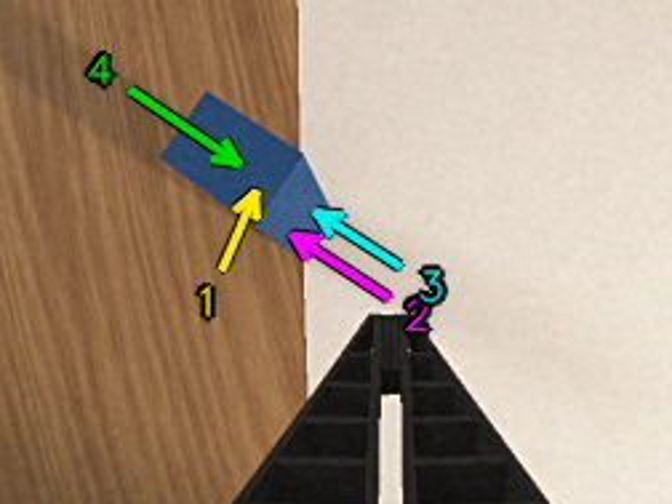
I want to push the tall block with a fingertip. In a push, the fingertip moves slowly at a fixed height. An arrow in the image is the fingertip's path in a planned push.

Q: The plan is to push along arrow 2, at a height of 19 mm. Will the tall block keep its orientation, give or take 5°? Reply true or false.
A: false

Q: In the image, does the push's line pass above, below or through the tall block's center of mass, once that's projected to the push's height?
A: Below it

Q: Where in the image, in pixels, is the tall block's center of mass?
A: [262, 190]

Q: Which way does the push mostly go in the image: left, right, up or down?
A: left
